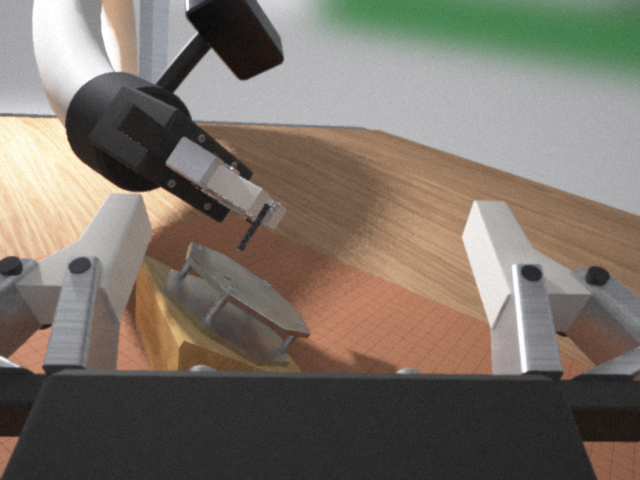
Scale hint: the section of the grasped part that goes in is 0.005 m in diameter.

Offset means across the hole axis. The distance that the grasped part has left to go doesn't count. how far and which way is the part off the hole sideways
3.9 mm left
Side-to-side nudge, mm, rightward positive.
3.9 mm
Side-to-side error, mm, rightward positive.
-3.9 mm
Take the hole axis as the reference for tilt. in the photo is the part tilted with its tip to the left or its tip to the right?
right
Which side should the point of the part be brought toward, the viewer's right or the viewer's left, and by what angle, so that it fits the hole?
The viewer's left, 4°
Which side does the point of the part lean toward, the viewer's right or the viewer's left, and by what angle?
The viewer's right, 4°
